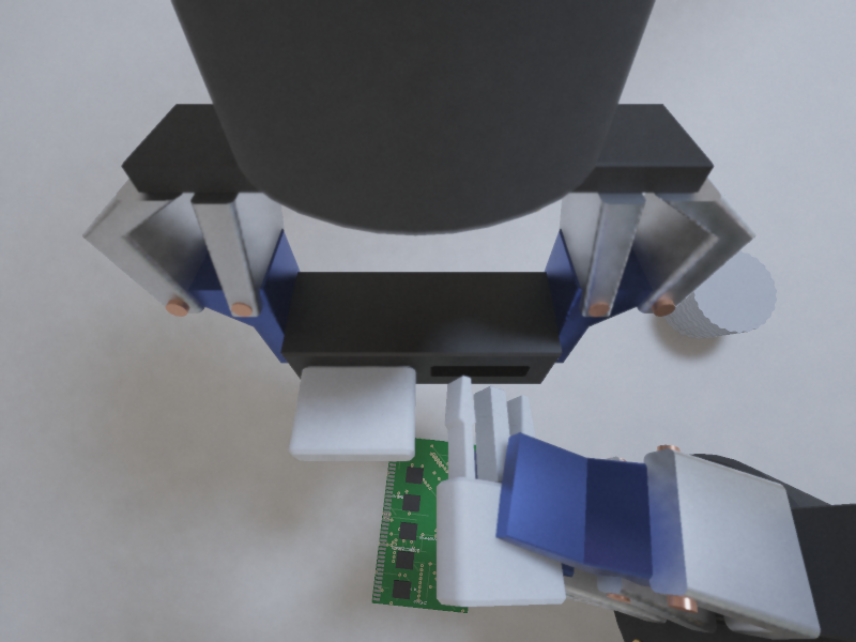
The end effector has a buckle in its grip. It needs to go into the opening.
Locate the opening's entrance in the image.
(479, 371)
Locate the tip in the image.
(489, 391)
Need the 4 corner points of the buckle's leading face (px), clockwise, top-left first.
(446, 385), (463, 375), (529, 396), (511, 404)
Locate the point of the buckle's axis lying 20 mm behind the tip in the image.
(494, 466)
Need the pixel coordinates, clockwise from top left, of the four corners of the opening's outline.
(430, 365), (531, 365), (525, 376), (430, 376)
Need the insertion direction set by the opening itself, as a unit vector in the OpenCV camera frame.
[0.00, -0.86, 0.51]
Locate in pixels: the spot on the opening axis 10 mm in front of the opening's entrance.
(481, 406)
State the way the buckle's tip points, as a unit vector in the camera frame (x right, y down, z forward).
[0.02, -0.84, 0.54]
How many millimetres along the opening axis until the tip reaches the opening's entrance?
5 mm
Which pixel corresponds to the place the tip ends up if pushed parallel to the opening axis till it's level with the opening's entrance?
(487, 374)
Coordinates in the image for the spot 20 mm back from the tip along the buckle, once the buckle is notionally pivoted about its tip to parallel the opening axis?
(495, 466)
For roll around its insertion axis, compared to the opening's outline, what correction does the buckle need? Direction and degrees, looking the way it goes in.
Counterclockwise 34°
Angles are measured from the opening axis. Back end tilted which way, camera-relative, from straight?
Toward the camera.
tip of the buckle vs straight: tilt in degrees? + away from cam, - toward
+2°
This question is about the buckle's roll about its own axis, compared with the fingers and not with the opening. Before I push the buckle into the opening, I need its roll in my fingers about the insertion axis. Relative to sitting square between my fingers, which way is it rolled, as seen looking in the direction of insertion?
Clockwise
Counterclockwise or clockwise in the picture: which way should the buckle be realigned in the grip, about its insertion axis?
counterclockwise
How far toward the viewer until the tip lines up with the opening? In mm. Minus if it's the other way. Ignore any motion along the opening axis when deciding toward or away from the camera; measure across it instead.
3
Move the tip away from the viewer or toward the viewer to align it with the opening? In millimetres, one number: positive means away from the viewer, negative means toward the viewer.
-3
